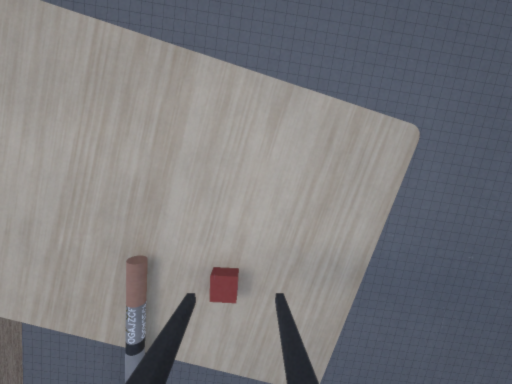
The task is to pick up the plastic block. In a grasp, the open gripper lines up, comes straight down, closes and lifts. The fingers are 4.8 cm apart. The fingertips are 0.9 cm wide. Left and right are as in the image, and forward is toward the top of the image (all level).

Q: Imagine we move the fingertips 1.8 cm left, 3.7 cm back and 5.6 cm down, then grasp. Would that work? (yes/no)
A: yes

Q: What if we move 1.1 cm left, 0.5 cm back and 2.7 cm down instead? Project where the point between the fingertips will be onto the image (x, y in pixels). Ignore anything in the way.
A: (223, 280)

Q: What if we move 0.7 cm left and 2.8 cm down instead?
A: (229, 273)

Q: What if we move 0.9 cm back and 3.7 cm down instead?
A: (239, 277)

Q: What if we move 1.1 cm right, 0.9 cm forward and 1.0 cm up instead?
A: (254, 293)
